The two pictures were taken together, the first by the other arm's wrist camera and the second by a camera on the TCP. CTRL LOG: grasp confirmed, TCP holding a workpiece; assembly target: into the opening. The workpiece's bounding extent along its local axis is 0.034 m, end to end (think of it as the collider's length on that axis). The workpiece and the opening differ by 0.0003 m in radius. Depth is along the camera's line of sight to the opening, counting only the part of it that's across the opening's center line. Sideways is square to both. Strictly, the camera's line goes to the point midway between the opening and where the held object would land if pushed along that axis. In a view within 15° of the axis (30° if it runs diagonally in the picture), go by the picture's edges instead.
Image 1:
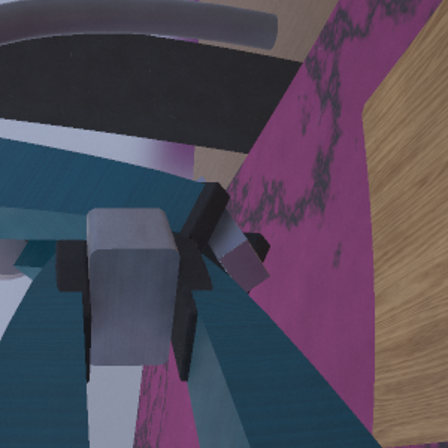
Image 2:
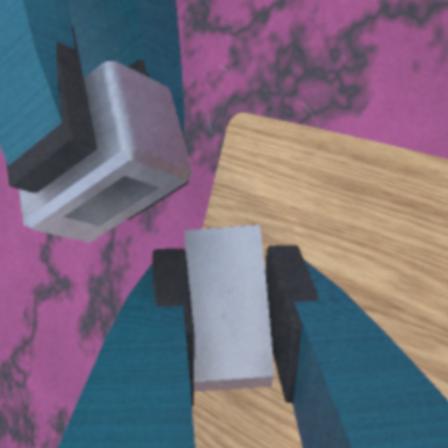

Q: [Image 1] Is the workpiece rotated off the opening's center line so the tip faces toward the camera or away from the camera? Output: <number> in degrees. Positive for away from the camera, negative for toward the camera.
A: 9

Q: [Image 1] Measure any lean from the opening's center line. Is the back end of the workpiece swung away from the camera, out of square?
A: No

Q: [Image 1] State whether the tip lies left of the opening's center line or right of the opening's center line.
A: Right

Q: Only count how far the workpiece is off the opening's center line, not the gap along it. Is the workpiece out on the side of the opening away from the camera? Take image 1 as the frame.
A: Yes

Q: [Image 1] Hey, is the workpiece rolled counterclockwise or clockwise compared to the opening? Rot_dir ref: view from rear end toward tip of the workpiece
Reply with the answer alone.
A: Clockwise

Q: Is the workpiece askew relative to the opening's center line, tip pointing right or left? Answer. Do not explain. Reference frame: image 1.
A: Right

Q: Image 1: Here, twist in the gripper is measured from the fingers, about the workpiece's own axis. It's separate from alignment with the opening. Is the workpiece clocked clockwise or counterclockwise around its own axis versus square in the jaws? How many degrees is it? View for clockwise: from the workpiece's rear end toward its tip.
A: 6° counterclockwise
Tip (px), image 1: [245, 268]
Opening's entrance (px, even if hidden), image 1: [122, 266]
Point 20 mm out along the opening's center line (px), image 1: [116, 230]
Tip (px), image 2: [222, 236]
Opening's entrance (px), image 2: [110, 202]
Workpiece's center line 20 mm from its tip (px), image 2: [228, 319]
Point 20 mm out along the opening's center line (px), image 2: [130, 298]
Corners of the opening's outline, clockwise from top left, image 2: [63, 216], [124, 175], [159, 187], [99, 226]
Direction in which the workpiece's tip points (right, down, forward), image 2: [-0.02, -0.88, 0.47]
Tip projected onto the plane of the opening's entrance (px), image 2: [220, 228]
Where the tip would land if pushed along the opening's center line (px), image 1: [247, 271]
